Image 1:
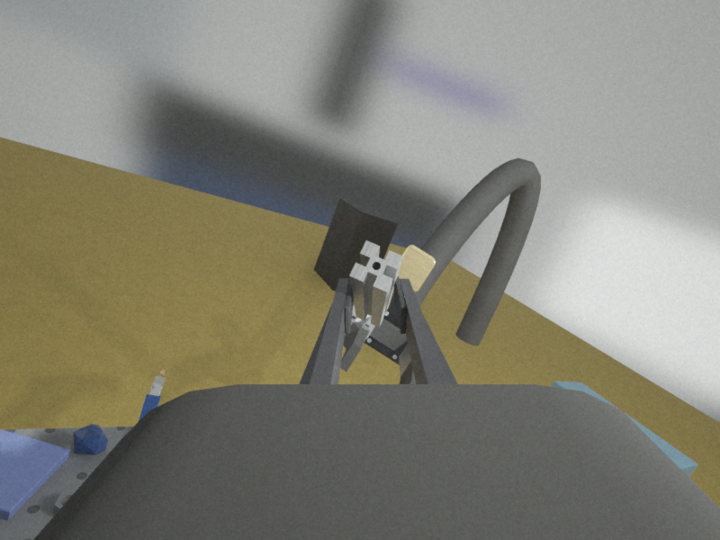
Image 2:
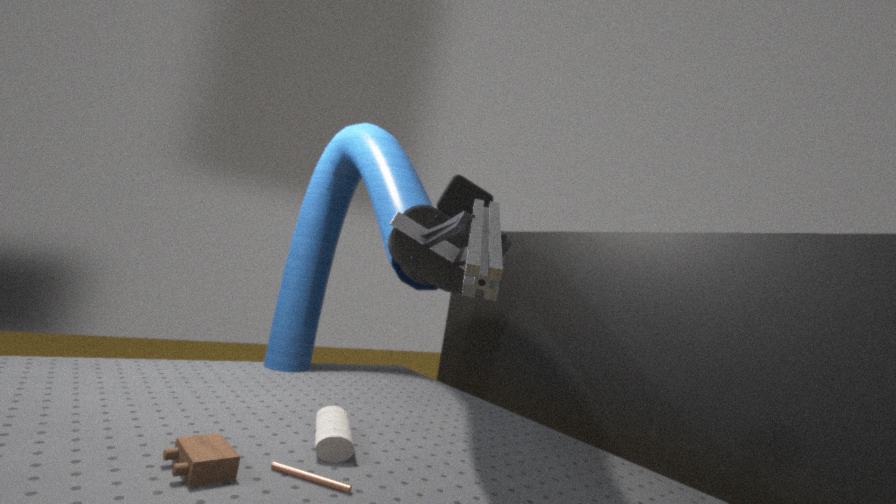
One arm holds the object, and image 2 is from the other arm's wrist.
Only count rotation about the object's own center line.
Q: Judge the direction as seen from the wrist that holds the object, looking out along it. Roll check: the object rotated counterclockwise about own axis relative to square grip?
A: no
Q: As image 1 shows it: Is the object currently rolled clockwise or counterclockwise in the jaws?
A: clockwise
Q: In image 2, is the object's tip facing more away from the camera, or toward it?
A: toward
